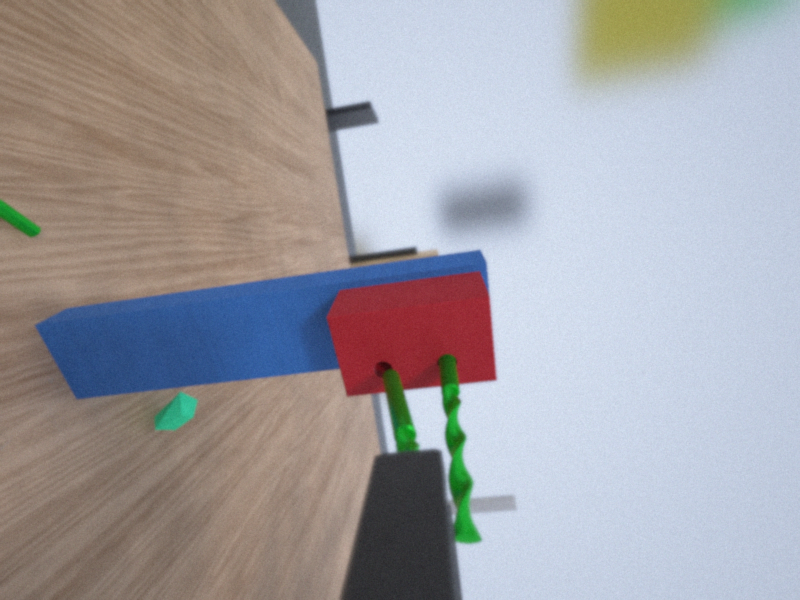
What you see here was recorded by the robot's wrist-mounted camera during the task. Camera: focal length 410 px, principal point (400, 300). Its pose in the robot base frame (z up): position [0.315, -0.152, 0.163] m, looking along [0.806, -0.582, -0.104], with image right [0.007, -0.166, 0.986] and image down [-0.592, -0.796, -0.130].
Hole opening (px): (383, 369)
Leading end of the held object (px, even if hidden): (390, 377)
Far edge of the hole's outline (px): (382, 377)
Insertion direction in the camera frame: [0.04, -0.39, 0.92]
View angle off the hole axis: 33 degrees
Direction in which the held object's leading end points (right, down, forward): [-0.11, -0.19, 0.97]
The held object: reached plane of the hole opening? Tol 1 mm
No
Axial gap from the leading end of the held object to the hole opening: 4 mm
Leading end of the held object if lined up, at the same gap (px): (382, 376)
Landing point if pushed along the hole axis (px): (391, 370)
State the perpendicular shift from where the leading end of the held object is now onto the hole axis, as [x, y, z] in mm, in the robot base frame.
[0.1, 0.4, -2.4]
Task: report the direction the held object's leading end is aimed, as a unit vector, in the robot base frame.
[0.90, -0.39, -0.19]
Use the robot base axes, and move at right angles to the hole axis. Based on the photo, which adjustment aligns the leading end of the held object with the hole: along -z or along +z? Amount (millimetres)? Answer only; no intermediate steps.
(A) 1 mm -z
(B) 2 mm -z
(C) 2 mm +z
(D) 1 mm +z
B
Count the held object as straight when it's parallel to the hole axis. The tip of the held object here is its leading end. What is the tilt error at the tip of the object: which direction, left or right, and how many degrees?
Left, 8°
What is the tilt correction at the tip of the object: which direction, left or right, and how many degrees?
Right, 8°
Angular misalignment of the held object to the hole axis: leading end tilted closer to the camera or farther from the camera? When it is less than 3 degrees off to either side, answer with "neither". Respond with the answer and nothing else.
Farther
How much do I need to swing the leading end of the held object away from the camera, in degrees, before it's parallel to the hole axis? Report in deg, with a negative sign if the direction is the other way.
-13
